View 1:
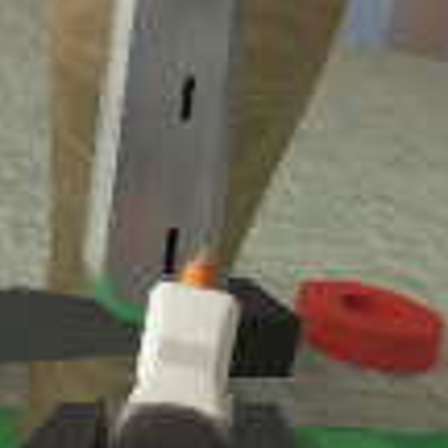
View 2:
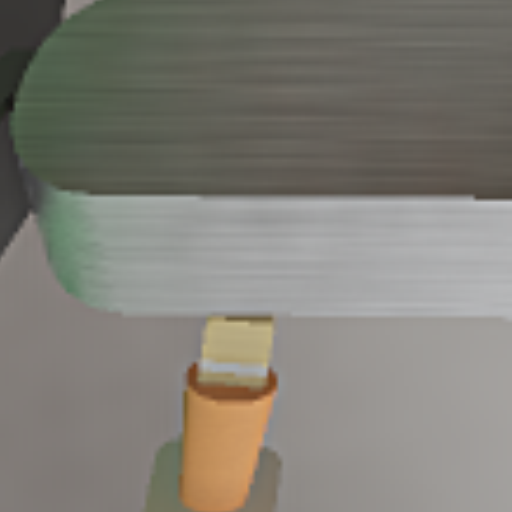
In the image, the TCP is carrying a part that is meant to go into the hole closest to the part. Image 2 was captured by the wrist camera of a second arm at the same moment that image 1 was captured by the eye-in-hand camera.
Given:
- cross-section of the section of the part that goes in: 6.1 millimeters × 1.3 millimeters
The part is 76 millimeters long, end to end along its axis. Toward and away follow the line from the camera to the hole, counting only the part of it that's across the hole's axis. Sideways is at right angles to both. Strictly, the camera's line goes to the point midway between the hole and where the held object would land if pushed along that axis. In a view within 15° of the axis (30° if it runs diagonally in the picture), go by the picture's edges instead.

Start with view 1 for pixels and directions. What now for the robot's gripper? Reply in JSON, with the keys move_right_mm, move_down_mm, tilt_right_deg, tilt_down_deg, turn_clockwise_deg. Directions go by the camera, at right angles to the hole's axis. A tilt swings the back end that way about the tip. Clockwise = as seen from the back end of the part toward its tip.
{"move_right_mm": -1.6, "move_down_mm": 0.9, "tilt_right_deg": 11, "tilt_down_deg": -11, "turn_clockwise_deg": -4}
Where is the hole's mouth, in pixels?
(170, 251)
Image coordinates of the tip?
(200, 267)
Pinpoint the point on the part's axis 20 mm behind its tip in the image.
(190, 329)
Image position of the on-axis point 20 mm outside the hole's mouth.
(188, 275)
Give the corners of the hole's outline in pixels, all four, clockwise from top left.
(167, 228), (178, 229), (173, 274), (162, 273)
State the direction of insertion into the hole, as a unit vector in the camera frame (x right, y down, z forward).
[-0.16, 0.12, 0.98]
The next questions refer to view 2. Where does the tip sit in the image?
(242, 315)
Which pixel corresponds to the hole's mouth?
(197, 190)
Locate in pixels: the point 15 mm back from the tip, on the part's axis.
(222, 436)
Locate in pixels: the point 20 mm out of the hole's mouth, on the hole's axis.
(227, 334)
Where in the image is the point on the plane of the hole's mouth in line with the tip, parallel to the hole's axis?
(214, 174)
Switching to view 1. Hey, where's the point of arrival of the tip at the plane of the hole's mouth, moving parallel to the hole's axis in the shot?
(181, 244)
